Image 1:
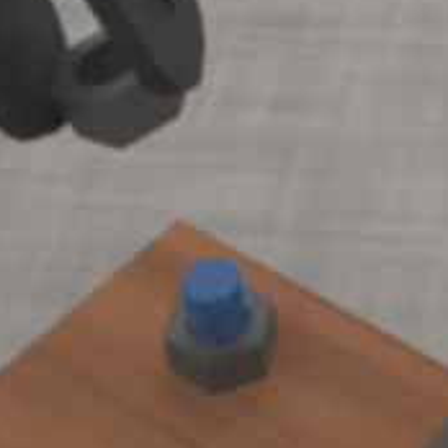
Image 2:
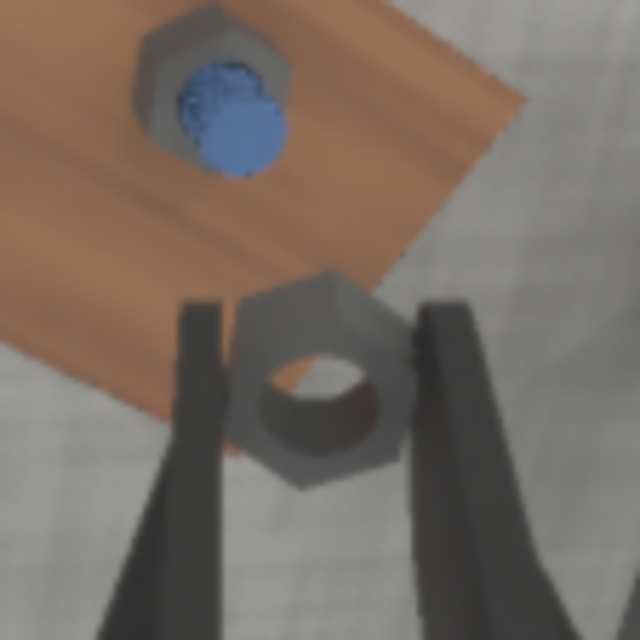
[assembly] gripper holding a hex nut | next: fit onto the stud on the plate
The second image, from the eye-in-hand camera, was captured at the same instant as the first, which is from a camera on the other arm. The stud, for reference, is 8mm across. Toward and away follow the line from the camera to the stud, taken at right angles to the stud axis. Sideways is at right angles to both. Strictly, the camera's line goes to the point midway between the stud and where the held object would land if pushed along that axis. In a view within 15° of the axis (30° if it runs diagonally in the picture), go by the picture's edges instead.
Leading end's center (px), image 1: [137, 105]
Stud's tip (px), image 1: [210, 278]
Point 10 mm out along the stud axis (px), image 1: [199, 219]
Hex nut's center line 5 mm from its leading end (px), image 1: [116, 72]
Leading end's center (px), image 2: [315, 351]
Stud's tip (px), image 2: [246, 139]
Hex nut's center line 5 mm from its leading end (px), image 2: [318, 392]
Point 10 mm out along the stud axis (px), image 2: [283, 194]
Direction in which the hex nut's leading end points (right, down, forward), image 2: [0.00, -0.42, 0.91]
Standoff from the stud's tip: 29.5 mm
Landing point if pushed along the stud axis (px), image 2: [199, 163]
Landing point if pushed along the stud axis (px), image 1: [175, 289]

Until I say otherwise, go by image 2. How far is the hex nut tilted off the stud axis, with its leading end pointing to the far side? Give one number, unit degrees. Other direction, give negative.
9

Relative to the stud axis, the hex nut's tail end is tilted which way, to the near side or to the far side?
Near side

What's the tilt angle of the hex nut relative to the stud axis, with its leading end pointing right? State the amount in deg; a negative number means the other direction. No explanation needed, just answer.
15

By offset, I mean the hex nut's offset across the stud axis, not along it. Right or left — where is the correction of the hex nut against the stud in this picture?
Right

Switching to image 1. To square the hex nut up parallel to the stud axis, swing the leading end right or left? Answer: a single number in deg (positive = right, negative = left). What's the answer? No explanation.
-17

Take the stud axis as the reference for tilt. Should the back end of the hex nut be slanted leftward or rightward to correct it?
It should be slanted rightward.
